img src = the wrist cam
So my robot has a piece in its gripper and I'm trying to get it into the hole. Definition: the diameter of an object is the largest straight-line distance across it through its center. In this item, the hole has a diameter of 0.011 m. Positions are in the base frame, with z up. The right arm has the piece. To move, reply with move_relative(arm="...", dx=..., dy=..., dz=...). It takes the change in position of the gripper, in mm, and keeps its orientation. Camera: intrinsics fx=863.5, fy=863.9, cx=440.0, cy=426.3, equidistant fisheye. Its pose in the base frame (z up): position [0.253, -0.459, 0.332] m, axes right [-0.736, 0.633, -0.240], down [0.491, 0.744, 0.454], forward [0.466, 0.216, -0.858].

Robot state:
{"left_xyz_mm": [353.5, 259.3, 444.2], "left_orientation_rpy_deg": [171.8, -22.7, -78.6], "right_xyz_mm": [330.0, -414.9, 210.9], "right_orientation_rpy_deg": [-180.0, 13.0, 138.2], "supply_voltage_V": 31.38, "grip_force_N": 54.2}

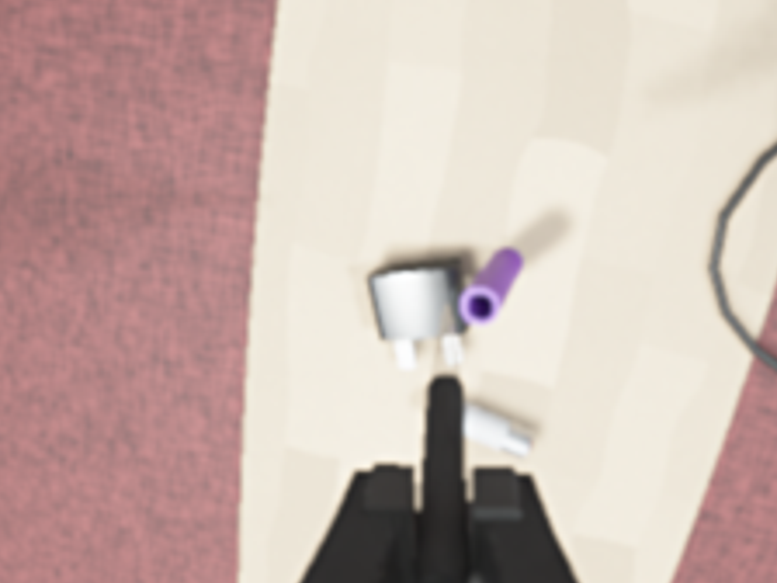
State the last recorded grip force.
54.2 N
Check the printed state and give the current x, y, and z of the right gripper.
[330.0, -414.9, 210.9]
